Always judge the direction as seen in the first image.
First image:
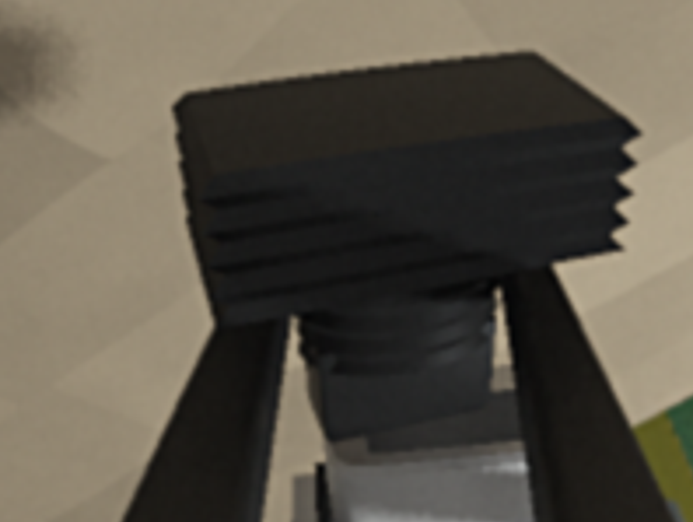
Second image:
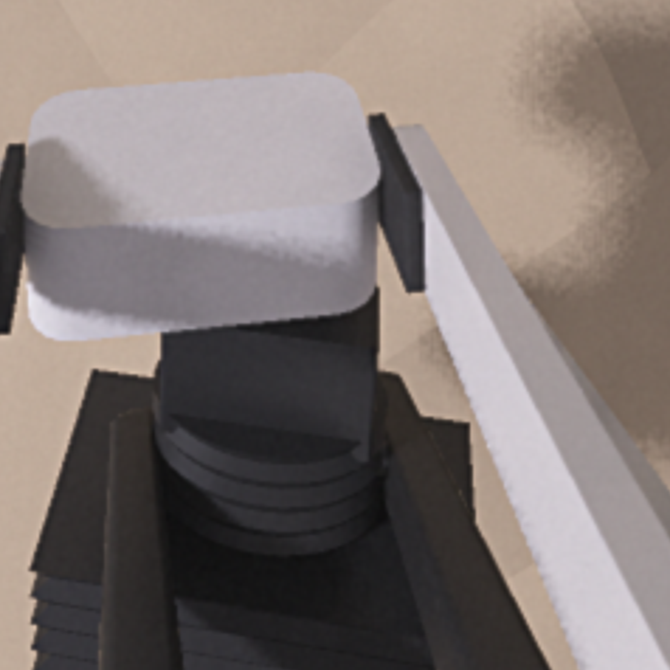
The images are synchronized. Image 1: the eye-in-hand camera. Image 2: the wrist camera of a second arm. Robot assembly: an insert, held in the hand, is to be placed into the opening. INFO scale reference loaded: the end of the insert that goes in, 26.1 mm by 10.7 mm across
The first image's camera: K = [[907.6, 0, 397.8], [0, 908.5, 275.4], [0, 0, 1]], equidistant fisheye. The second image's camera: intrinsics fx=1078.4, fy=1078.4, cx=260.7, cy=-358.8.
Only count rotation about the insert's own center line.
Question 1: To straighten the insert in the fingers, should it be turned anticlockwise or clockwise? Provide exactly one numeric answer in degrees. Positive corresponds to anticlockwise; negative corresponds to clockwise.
-19
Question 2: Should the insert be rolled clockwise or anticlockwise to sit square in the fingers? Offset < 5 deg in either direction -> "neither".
clockwise
